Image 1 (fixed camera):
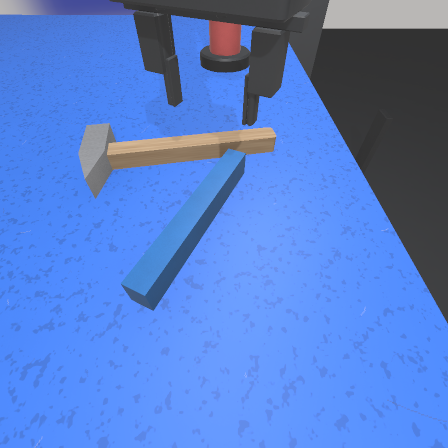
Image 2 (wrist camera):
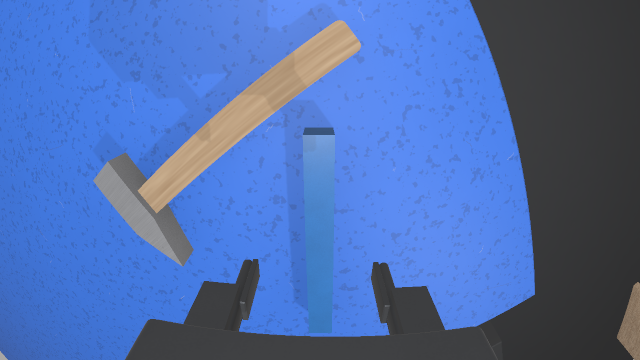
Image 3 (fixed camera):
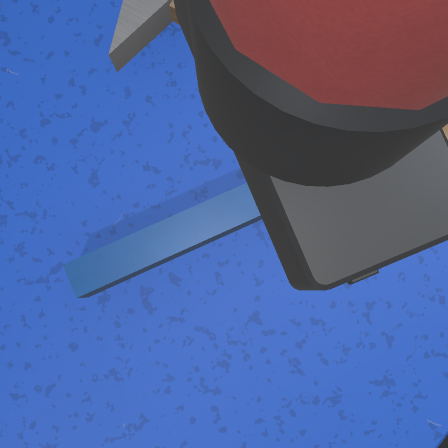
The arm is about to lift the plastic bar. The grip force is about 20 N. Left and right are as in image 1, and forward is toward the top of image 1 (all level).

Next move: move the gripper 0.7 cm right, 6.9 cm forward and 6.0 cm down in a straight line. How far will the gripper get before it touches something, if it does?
All the way
